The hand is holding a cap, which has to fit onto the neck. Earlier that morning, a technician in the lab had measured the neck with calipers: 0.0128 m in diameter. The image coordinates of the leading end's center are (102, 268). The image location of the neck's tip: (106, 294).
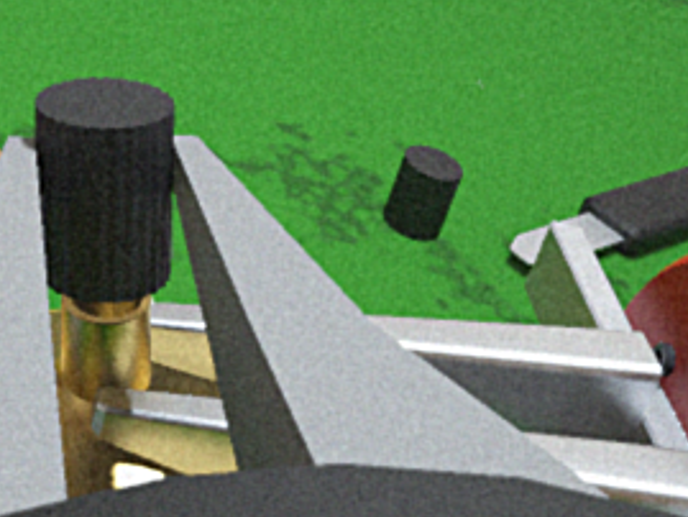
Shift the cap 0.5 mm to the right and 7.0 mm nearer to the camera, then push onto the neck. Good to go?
No. That move goes the wrong way. Swing the cap's back end 9° nearer to the camera, pivoting on its leading end. Shift the cap 0.5 mm to the right and 7.0 mm further from the camera. Then push it straight on.
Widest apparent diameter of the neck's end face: 90 px
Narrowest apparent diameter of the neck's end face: 58 px
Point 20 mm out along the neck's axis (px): (106, 173)
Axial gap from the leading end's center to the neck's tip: 9.5 mm
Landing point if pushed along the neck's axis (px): (102, 326)
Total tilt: 9°
